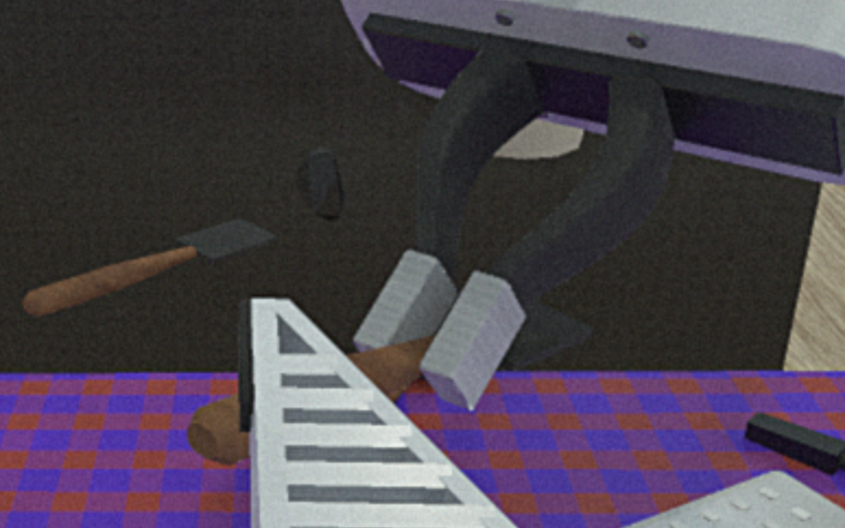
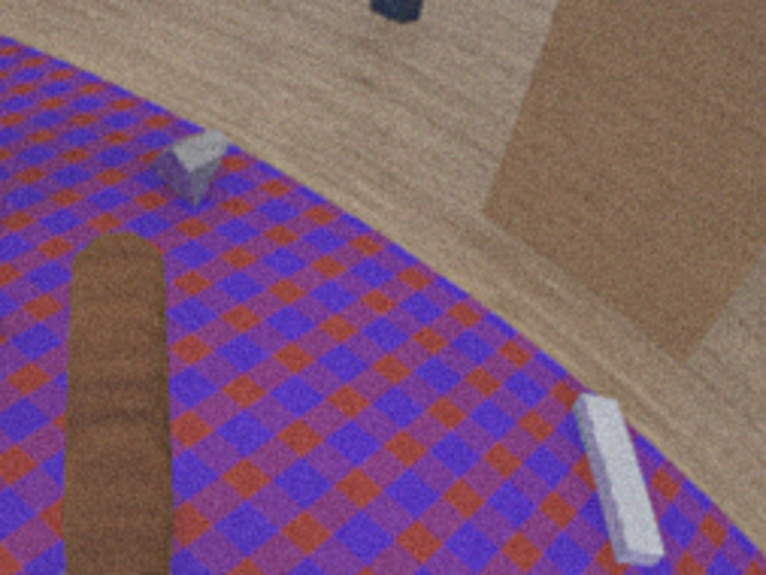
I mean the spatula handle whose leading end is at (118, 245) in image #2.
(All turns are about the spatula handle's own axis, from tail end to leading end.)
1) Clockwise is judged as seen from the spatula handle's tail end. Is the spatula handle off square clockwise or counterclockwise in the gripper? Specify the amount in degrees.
8 degrees counterclockwise
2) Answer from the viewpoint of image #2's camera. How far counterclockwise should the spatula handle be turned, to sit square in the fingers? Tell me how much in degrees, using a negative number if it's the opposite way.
-8
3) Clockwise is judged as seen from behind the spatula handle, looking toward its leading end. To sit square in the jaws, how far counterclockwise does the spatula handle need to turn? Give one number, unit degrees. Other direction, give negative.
-8
